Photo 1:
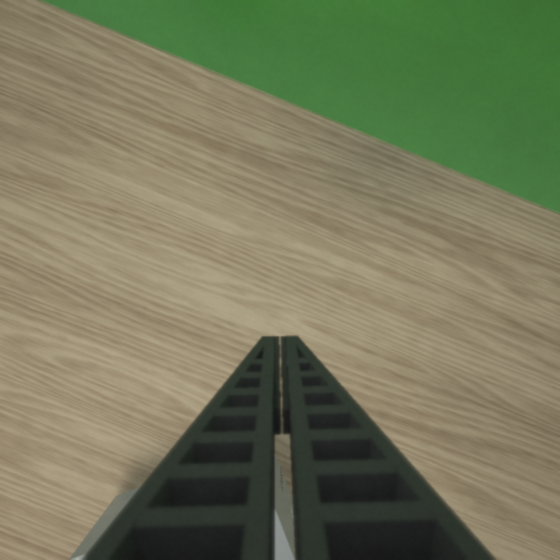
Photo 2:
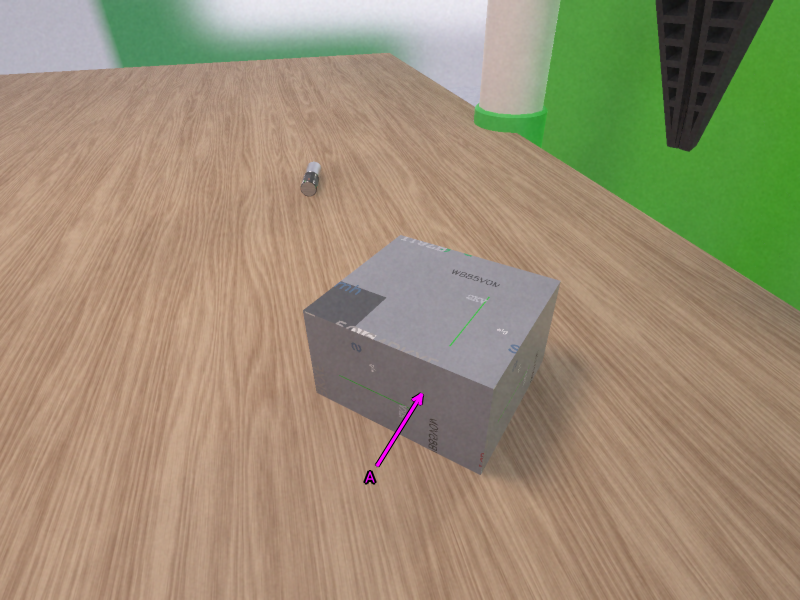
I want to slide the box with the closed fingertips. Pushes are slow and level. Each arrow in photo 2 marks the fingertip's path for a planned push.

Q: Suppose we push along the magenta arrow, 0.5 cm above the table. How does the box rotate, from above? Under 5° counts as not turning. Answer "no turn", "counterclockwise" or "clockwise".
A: no turn
